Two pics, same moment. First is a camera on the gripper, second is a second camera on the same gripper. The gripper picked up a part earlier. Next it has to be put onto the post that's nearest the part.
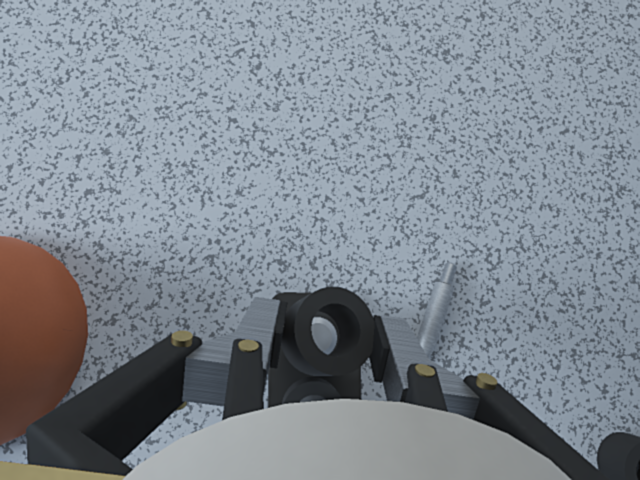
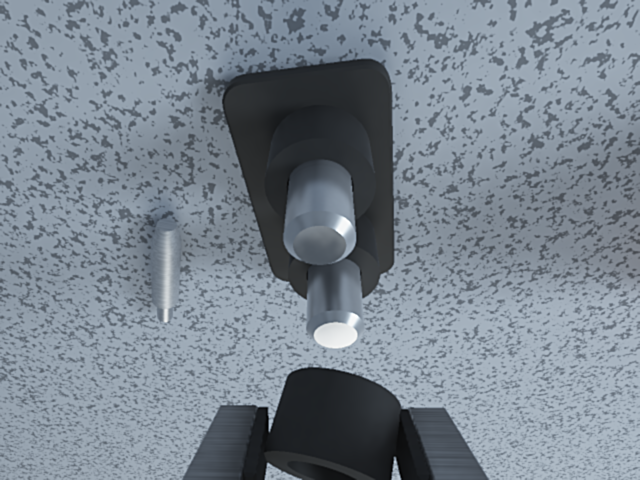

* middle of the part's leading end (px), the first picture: [317, 335]
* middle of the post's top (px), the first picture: [317, 337]
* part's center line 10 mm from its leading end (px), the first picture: [328, 331]
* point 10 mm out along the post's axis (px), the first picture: [320, 338]
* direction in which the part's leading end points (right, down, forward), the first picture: [-0.34, 0.30, 0.89]
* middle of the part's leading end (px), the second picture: [342, 393]
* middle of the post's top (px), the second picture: [335, 335]
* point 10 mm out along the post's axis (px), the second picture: [336, 373]
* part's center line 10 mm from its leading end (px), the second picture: [331, 441]
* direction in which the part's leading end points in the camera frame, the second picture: [0.25, -0.75, 0.61]
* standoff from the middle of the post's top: 14.3 mm
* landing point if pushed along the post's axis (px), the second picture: [340, 338]
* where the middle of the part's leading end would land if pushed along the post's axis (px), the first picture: [314, 334]

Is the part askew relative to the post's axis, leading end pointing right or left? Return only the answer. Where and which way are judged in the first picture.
left

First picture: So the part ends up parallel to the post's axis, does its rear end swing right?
no

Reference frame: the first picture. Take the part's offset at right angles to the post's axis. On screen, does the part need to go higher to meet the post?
No

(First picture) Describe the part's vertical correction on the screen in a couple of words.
Move it down

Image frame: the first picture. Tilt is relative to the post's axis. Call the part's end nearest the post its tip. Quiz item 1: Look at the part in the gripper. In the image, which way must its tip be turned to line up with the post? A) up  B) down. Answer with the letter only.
A
